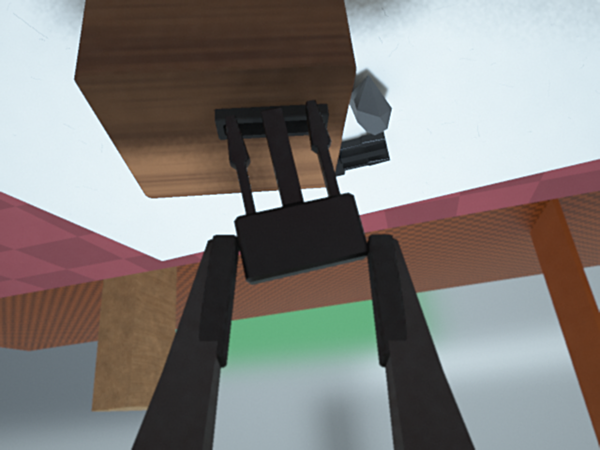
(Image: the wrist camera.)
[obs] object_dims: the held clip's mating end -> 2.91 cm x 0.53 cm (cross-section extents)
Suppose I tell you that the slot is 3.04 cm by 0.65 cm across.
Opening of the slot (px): [272, 128]
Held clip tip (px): [271, 112]
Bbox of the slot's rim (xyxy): [222, 119, 321, 136]
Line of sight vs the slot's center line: 54.1 degrees
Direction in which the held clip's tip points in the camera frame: [-0.23, -0.94, 0.23]
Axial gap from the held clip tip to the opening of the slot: 2.4 mm
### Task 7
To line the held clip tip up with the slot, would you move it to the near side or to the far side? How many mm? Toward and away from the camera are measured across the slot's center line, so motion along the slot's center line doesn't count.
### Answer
Far side, 10.7 mm
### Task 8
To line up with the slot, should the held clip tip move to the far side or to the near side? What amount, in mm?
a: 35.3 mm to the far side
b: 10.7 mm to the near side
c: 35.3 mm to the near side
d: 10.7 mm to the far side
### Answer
d
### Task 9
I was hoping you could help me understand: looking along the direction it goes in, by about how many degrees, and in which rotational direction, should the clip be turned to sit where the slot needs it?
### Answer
1.9° clockwise
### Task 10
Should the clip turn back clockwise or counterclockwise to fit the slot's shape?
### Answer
clockwise
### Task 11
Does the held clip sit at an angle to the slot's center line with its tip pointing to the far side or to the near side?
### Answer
Near side
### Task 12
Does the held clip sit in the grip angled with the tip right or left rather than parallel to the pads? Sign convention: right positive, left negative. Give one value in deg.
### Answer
-13.1
